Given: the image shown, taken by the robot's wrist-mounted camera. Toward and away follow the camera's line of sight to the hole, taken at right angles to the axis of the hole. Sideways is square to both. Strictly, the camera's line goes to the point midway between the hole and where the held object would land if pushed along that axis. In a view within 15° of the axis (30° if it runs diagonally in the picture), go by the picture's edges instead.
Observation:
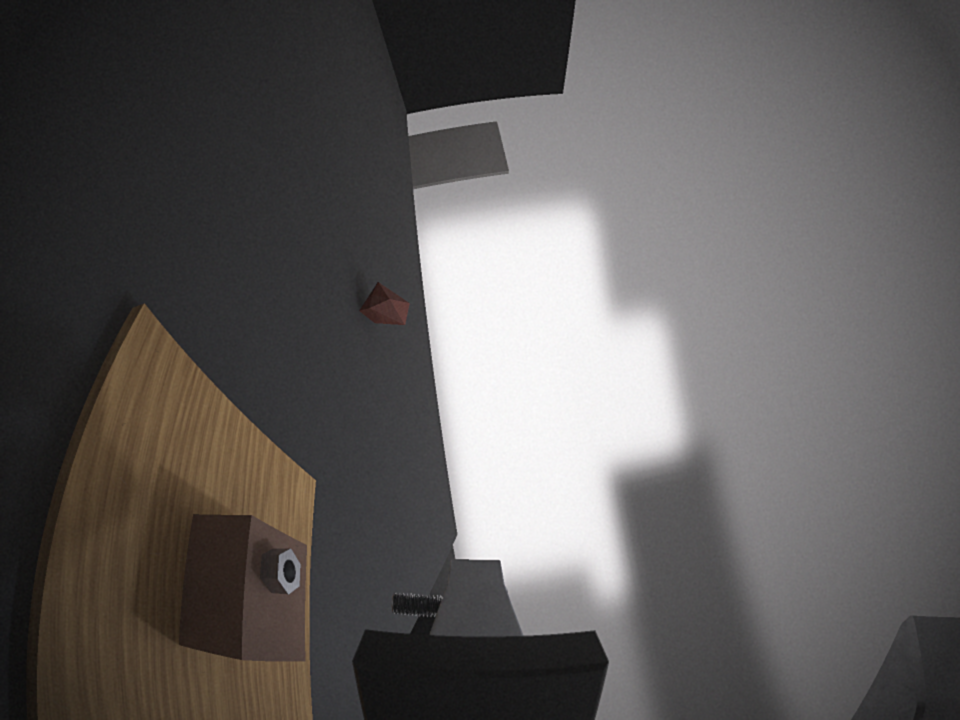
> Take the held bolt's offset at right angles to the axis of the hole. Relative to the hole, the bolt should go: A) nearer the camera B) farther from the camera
A

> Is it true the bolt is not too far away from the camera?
No

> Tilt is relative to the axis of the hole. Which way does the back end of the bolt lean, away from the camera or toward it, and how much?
Away from the camera, 7 degrees.

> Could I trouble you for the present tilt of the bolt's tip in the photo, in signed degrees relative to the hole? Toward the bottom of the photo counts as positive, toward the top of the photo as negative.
-7°

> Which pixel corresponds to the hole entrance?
(289, 571)

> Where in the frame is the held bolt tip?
(393, 603)

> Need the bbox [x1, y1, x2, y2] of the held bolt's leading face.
[391, 592, 395, 613]

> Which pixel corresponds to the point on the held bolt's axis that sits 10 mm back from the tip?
(422, 605)

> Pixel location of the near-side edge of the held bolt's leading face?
(391, 604)

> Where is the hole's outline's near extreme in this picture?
(283, 570)

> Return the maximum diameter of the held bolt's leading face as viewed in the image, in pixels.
21

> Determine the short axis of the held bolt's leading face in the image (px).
4

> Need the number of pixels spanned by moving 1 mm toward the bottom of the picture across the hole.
2.7

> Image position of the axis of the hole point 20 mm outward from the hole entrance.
(339, 571)

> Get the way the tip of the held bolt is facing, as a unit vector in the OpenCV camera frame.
[-1.00, -0.01, -0.01]

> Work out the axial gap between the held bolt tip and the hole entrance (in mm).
36

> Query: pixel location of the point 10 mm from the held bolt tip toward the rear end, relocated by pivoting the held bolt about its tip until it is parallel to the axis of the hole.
(422, 602)

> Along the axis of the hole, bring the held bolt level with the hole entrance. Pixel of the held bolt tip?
(300, 602)
